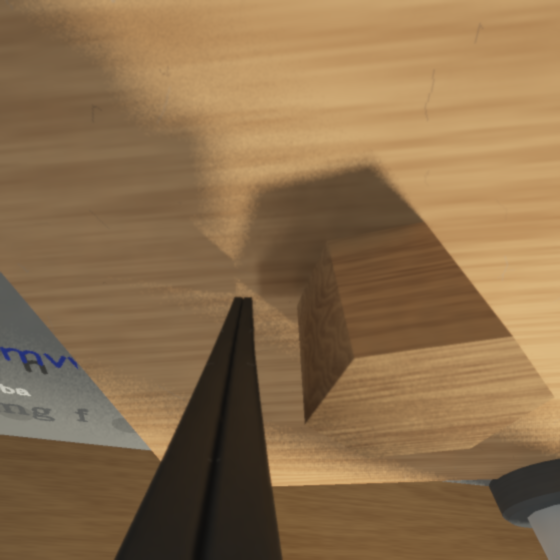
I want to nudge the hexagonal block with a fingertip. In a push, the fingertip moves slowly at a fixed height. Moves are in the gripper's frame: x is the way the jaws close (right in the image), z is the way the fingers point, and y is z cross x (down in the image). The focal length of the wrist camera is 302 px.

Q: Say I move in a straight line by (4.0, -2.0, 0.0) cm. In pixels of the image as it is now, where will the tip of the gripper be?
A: (385, 260)

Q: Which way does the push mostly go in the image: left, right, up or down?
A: right

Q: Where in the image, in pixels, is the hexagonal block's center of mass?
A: (395, 340)

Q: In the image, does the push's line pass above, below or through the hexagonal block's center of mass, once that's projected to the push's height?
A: Above it

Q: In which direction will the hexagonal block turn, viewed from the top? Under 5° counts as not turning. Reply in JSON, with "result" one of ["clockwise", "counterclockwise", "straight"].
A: {"result": "clockwise"}
